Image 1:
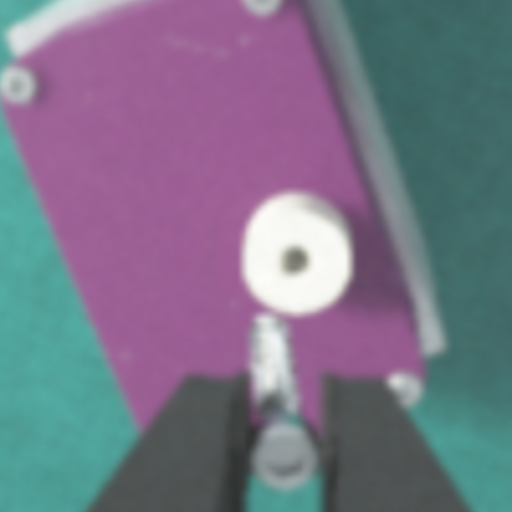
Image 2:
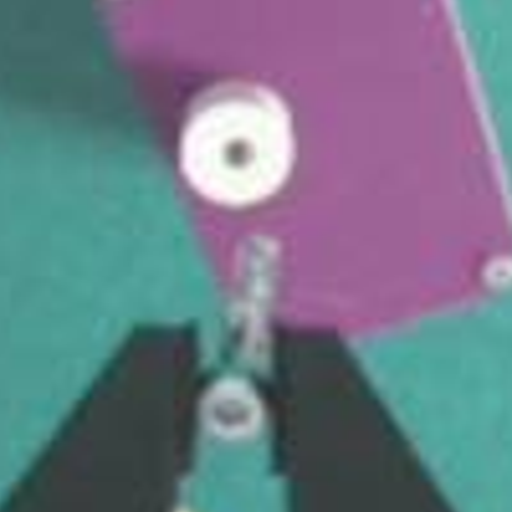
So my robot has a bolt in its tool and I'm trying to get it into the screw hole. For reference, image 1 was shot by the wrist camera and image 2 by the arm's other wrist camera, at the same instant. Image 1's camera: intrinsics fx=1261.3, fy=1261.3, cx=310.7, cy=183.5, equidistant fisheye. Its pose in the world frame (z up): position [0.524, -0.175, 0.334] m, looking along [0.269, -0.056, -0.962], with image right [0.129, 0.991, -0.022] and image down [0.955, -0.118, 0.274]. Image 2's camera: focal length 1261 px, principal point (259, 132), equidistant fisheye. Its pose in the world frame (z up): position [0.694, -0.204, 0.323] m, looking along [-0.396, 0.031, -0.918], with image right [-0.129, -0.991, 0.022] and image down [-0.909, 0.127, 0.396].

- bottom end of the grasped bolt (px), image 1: (269, 331)
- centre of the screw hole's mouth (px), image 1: (296, 262)
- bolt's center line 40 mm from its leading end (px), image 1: (283, 449)
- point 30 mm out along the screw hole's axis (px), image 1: (290, 324)
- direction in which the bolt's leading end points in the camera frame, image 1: [-0.08, -0.27, 0.96]
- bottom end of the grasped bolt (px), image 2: (257, 249)
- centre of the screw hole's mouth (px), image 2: (236, 154)
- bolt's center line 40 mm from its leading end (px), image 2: (233, 397)
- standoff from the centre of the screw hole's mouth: 35 mm
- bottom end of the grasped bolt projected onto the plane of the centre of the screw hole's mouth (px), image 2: (253, 157)
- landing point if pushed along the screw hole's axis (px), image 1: (279, 258)
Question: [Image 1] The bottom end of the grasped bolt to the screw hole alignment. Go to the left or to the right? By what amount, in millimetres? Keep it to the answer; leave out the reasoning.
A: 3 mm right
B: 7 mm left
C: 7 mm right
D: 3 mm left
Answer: A
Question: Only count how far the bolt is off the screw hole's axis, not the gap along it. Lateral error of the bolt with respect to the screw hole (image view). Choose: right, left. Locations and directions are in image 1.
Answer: Left
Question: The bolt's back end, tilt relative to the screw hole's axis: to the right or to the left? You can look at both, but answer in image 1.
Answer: right
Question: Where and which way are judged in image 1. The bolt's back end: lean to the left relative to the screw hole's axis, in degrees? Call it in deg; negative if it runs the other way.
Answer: -6
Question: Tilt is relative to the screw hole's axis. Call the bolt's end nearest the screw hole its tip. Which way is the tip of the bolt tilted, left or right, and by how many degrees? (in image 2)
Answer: Right, 6 degrees
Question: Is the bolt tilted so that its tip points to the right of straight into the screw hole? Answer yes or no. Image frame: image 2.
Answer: yes
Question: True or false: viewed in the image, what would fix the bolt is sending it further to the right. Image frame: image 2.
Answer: False
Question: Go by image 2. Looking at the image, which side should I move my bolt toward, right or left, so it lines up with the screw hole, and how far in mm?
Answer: Left, 3 mm
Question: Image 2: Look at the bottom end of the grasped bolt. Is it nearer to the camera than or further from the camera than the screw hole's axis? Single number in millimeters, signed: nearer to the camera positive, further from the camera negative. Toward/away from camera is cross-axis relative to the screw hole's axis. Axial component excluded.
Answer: -1
